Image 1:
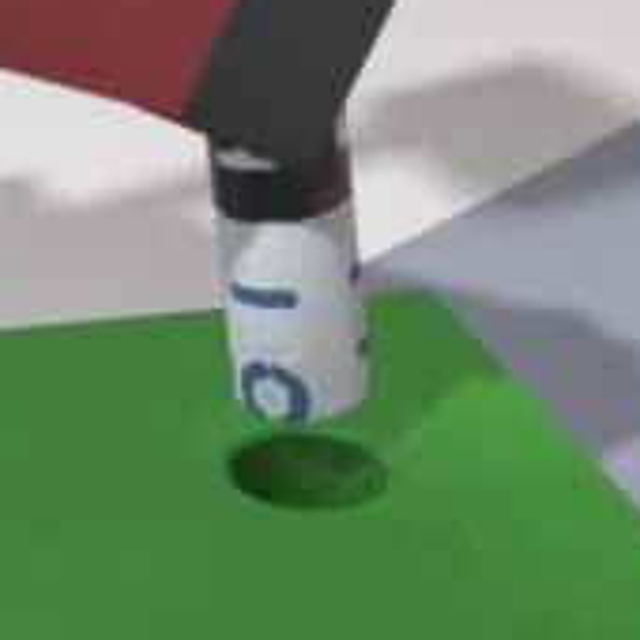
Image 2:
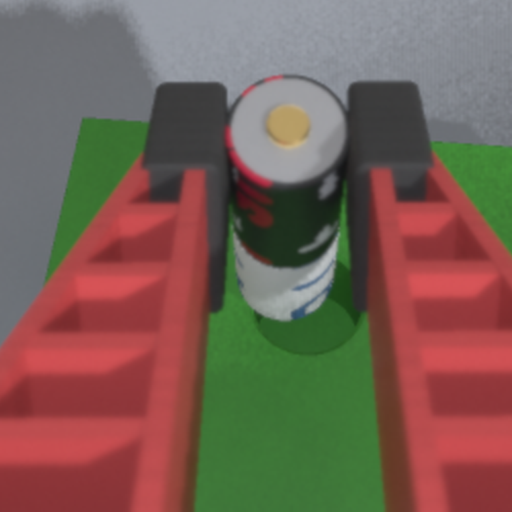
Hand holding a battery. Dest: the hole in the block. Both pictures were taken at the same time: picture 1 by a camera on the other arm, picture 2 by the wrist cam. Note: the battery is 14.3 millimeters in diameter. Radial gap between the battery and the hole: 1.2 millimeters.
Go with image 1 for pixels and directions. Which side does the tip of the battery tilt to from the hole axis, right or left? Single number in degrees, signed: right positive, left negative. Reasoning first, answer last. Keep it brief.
Tip at (303, 388)
20 mm back along its center line: (285, 218)
If it were straight, that would be at (310, 212)
The difference has a component of 25.1 px left
At about 9.79 px/mm, that's 25.1 / 9.79 = 2.6 mm
Its upper end leans asin(2.6 / 20) = 7° that way, so its tip points right
Answer: 7
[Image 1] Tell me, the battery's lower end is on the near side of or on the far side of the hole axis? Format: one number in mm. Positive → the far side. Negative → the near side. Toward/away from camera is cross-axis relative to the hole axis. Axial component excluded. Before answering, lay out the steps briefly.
Image 1: tip at (303, 388), hole at (309, 466)
Image 2: tip at (284, 273), hole at (307, 298)
Let g be the gap along the axis, d the offset away from image 1's camera, and s the offset to the right in image 1
s ≈ -0.9 mm
In image 1 it looks 7.9 mm out along the axis: 0.88 g + 0.48 d = 7.9
In image 2 it looks -3.4 mm across the axis (right is positive): -0.92 d + 0.39 s = -3.4
Solving: g = 7.2 mm, d = 3.3 mm
Answer: 3.3
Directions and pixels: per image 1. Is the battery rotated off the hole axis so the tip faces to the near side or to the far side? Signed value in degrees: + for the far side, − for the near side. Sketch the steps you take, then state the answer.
If it were straight, the battery would be seen about 63° from end-on
It's seen about 59° from end-on
Its upper end leans 63 - 59 = 4° to the near side, so its tip points to the far side
Answer: 4
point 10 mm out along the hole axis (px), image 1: (312, 379)
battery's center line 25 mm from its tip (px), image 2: (286, 210)
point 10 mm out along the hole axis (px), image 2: (308, 268)
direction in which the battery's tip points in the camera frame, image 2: [-0.01, 0.52, 0.85]
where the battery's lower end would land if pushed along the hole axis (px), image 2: (285, 295)
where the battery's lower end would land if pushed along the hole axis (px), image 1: (301, 450)
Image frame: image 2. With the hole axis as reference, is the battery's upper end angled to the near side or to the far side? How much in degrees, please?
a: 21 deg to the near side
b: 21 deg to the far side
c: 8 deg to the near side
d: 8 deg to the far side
c
